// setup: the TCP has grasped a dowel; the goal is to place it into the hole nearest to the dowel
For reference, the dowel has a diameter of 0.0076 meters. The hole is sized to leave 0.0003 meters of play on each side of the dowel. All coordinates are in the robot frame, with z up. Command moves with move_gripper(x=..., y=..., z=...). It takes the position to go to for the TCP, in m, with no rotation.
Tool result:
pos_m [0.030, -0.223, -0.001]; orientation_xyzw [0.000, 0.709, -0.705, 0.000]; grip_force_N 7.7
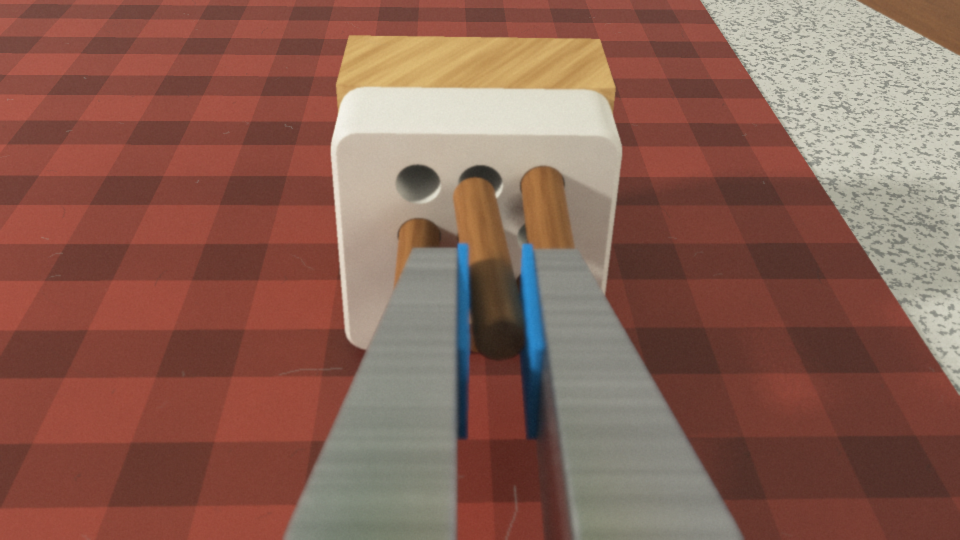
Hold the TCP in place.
move_gripper(x=0.030, y=-0.223, z=-0.001)
